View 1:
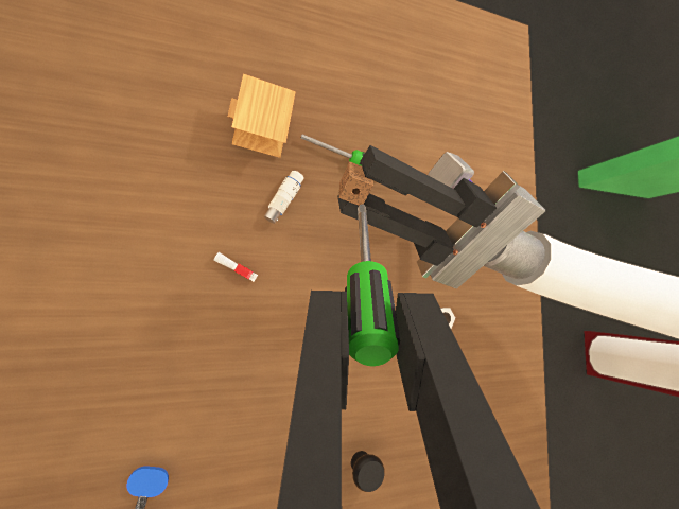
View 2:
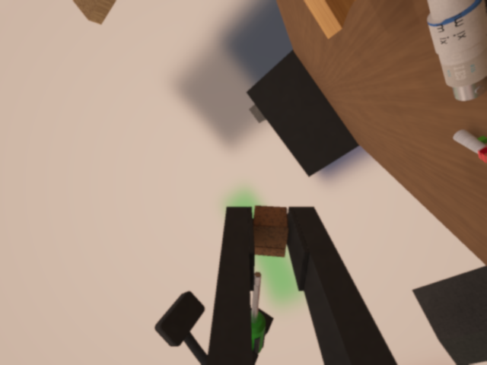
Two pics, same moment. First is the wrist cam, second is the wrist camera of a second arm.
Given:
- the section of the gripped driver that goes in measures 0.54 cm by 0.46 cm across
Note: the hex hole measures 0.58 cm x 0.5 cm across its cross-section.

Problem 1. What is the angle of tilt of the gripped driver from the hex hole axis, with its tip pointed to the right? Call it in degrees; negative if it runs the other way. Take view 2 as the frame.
2
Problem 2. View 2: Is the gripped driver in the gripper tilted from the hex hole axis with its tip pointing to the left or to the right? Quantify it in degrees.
2 deg right
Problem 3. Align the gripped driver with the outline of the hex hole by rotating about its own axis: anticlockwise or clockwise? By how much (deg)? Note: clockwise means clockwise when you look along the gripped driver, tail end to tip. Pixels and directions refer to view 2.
Hard to tell from this view: somewhere between 6 deg clockwise and 29 deg anticlockwise. A closer look or another angle would help.
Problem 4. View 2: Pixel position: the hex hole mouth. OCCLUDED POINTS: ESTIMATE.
(268, 244)
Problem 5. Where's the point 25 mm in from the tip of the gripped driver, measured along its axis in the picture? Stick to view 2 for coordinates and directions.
(256, 294)
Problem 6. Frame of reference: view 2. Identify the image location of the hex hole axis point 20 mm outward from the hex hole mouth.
(267, 265)
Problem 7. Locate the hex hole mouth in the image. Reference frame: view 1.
(356, 191)
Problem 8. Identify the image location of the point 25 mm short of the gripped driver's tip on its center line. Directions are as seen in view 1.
(363, 229)
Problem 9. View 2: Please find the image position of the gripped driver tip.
(257, 274)
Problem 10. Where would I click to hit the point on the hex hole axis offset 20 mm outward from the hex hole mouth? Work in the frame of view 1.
(357, 206)
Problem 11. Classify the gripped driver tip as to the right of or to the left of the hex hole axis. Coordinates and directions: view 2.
left
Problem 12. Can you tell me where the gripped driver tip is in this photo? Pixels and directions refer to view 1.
(361, 207)
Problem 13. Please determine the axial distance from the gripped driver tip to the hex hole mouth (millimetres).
29.7
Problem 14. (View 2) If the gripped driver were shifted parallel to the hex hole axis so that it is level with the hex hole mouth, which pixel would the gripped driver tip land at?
(258, 244)
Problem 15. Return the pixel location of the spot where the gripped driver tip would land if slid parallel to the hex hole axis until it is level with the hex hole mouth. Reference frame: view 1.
(360, 184)
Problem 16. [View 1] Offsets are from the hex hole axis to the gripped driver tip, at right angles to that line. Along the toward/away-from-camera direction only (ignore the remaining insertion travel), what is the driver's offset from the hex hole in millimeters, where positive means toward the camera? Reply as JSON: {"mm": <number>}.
{"mm": 5.5}
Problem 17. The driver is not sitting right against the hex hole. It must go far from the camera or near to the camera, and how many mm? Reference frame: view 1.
Far from the camera, by 5.5 mm.
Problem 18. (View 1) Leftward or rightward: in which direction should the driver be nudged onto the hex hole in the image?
Leftward
